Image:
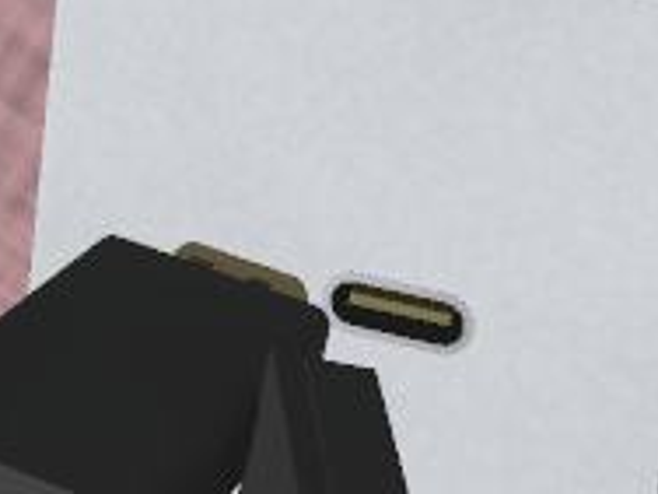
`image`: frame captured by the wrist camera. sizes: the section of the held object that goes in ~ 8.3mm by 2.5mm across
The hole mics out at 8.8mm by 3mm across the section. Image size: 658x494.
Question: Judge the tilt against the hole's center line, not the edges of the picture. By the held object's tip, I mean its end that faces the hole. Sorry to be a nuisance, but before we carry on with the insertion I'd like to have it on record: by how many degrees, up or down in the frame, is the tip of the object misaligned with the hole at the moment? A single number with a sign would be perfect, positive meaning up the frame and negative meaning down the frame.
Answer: -5°
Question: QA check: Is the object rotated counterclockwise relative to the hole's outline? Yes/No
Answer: No
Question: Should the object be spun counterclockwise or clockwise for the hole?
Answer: Counterclockwise
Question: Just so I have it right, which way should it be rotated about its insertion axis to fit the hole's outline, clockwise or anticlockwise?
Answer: Anticlockwise
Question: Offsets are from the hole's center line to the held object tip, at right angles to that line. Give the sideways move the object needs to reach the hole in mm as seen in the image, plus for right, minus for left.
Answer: +6.5 mm
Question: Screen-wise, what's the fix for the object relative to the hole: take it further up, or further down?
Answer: Take it further down on the screen.
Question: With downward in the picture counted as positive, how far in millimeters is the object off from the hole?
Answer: -7.0 mm
